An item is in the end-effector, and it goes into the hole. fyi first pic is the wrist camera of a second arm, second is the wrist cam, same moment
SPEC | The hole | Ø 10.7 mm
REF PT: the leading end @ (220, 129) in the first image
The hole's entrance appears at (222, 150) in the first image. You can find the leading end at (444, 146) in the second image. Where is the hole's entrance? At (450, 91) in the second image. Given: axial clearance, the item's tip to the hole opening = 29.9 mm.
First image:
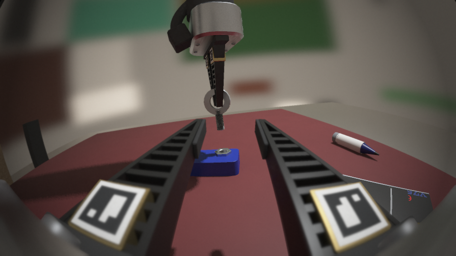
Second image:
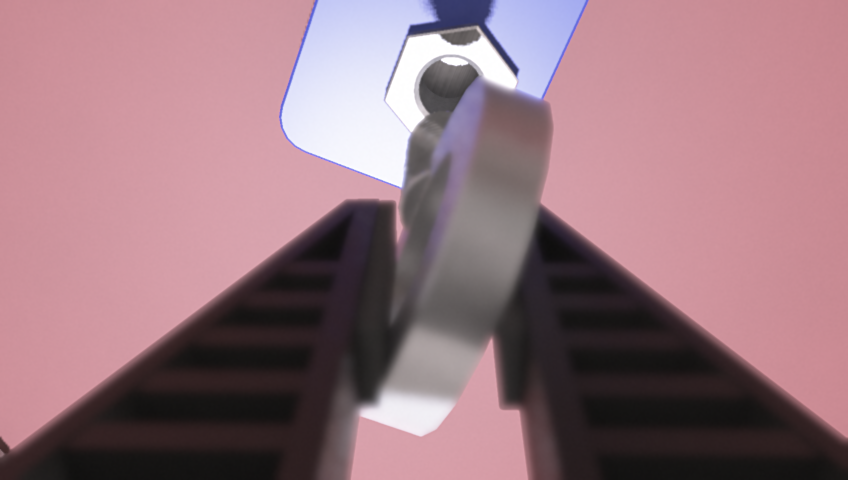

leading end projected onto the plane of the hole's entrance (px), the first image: (223, 151)

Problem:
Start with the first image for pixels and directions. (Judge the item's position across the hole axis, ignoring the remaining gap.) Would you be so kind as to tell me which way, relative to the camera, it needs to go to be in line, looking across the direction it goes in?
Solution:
Away from the camera

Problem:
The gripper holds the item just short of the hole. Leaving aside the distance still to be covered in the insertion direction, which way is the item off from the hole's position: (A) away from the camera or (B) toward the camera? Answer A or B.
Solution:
B
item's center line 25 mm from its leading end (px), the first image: (218, 110)
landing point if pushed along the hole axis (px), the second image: (444, 94)
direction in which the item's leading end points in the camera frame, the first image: [0.12, 0.96, 0.25]
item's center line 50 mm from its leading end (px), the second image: (446, 325)
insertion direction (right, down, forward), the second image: [0.02, -0.40, 0.92]
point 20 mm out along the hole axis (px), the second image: (451, 123)
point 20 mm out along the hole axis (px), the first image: (221, 136)

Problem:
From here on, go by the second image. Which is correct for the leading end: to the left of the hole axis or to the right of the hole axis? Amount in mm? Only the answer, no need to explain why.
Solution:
left, 1.1 mm

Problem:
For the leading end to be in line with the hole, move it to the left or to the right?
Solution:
right
